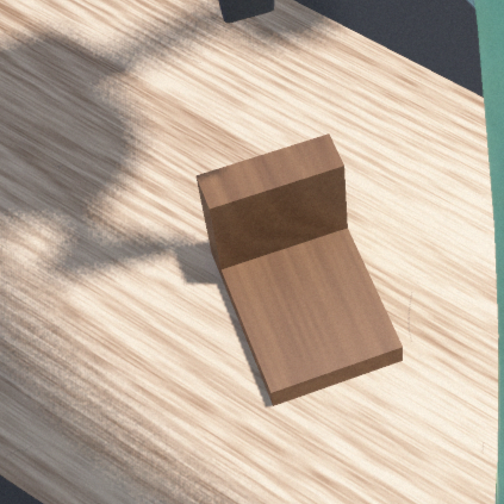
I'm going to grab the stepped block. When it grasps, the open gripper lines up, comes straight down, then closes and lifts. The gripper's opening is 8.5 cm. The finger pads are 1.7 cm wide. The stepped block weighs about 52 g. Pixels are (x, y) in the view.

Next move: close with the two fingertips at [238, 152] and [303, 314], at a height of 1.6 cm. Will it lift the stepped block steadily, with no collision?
Yes
